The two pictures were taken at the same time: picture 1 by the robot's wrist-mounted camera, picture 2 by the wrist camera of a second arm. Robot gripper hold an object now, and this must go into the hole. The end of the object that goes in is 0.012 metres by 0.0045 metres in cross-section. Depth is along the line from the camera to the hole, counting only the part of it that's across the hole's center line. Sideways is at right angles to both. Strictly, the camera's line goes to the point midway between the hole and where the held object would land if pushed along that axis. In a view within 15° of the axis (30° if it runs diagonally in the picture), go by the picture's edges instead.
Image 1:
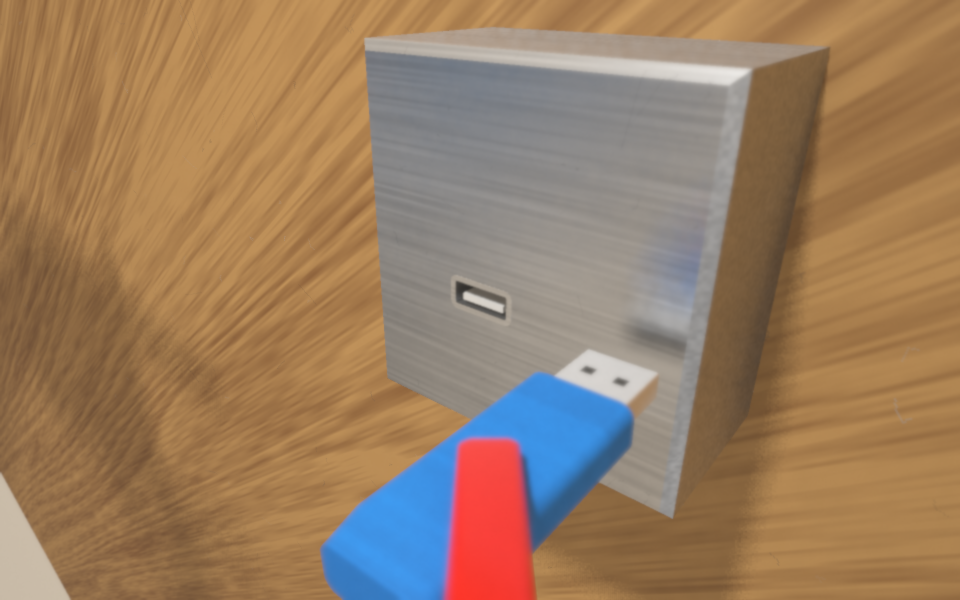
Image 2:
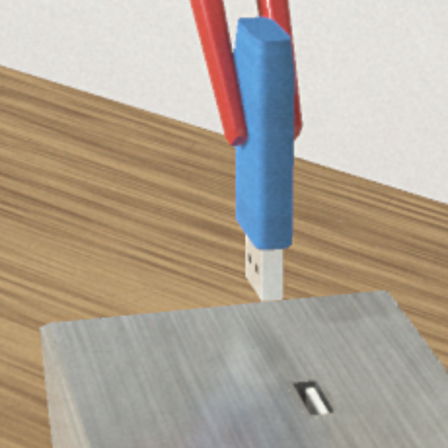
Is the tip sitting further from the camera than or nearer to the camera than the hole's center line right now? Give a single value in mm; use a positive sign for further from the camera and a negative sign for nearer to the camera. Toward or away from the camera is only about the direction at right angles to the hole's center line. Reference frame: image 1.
-23.5
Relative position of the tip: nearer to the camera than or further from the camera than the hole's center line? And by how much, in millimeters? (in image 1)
23.5 mm nearer
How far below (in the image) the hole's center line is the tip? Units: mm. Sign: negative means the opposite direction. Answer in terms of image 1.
+23.5
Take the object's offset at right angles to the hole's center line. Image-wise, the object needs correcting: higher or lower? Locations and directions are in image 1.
Higher
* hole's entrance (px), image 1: x=480, y=300
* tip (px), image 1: x=621, y=372
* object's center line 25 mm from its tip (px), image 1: x=528, y=455
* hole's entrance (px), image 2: x=313, y=397
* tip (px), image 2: x=263, y=287
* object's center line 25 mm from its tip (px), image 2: x=263, y=171
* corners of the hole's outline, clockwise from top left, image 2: x=292, y=383, x=315, y=380, x=335, y=412, x=310, y=415
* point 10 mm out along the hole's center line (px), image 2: x=314, y=351
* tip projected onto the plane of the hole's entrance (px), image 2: x=264, y=317
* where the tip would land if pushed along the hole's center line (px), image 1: x=641, y=354
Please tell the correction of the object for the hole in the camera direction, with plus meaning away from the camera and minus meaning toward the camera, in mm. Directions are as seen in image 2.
-31.7 mm
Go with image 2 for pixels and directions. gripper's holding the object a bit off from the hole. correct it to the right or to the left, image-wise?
to the right
